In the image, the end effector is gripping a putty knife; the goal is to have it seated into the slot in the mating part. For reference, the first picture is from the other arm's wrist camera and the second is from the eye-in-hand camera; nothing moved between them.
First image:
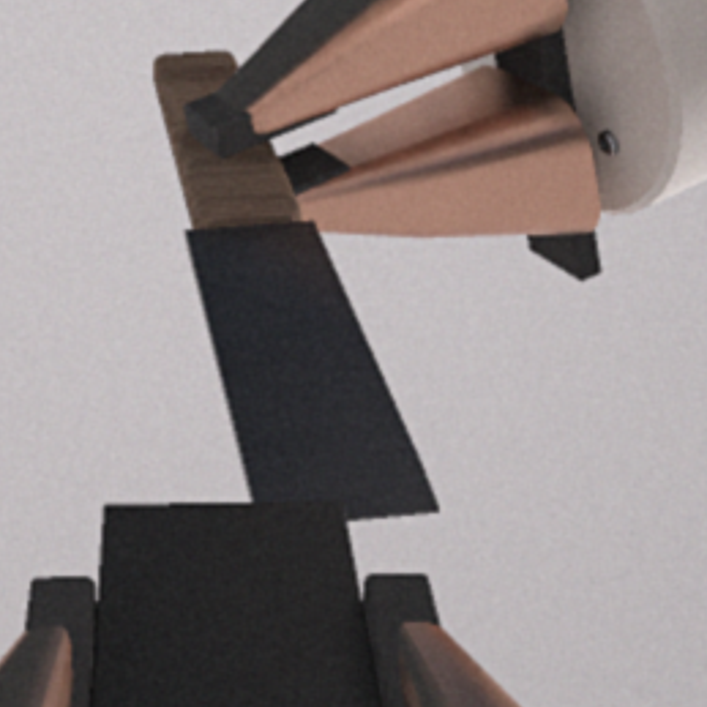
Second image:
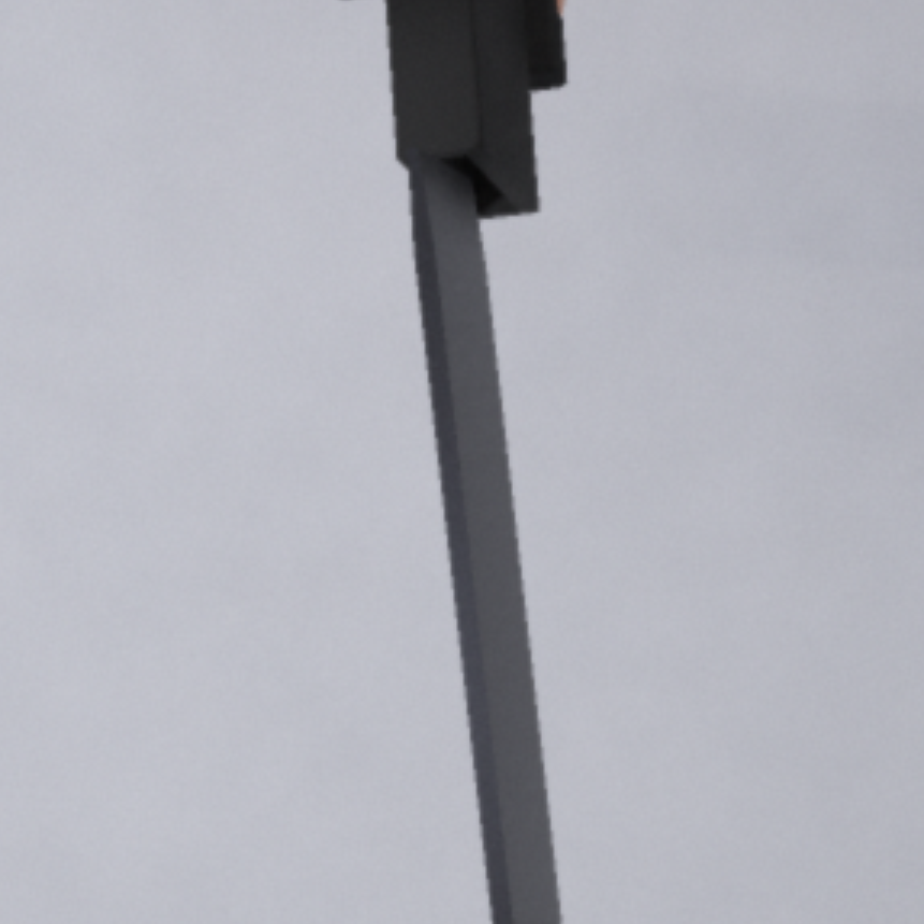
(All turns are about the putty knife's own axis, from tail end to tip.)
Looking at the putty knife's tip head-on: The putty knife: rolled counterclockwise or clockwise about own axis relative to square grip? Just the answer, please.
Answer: clockwise
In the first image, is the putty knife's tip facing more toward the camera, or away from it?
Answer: toward
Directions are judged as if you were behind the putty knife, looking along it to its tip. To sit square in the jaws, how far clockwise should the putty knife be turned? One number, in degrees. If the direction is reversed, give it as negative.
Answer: 12
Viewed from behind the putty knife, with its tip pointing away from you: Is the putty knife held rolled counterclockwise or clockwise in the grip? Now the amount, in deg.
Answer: 12 degrees counterclockwise
